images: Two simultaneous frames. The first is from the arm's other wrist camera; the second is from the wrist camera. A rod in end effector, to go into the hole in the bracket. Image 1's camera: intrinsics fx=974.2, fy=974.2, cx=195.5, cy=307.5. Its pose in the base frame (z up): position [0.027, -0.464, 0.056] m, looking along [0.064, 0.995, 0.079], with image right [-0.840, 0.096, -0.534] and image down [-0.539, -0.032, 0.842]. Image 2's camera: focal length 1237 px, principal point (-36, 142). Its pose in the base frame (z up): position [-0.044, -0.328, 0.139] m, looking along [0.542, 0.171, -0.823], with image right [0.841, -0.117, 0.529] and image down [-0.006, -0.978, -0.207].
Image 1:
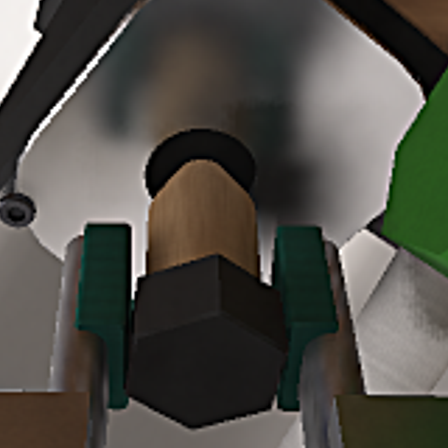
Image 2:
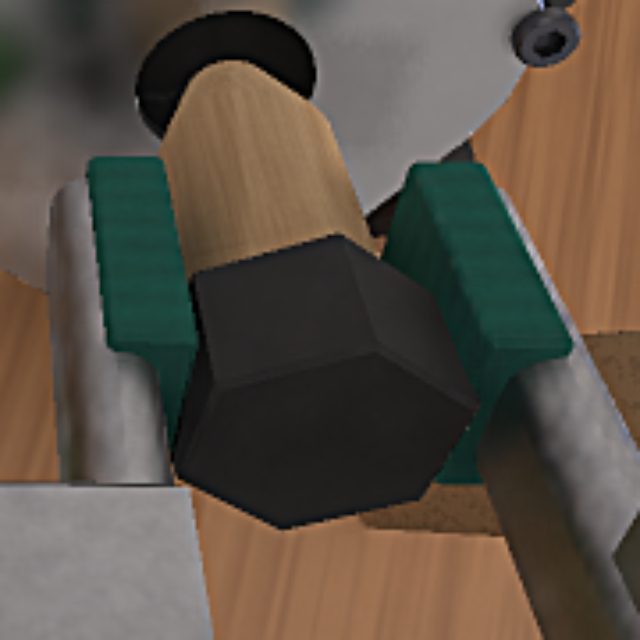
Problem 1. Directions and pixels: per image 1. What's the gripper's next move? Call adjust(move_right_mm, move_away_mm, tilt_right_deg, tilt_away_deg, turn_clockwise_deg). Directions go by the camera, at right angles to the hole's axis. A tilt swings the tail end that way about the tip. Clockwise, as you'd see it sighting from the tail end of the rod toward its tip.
adjust(0.0, 0.0, 0, 0, 0)
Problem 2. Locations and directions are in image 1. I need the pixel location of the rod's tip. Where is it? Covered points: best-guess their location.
(201, 181)
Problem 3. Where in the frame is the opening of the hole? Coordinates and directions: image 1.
(200, 176)
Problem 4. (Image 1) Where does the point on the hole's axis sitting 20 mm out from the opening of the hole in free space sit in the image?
(203, 254)
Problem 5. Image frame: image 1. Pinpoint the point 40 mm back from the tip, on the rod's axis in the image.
(204, 355)
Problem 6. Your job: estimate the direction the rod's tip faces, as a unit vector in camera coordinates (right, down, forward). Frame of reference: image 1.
[-0.01, -0.68, 0.74]
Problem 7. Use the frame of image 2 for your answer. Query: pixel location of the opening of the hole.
(225, 86)
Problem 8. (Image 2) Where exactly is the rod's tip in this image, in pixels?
(227, 94)
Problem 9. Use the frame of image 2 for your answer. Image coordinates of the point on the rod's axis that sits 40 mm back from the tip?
(314, 408)
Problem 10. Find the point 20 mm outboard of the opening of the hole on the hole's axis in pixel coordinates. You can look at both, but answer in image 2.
(261, 218)
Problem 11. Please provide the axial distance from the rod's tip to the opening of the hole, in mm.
1 mm
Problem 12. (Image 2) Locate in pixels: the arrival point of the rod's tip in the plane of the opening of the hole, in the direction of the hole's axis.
(224, 86)
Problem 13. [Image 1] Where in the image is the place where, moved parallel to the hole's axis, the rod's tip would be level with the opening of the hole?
(201, 176)
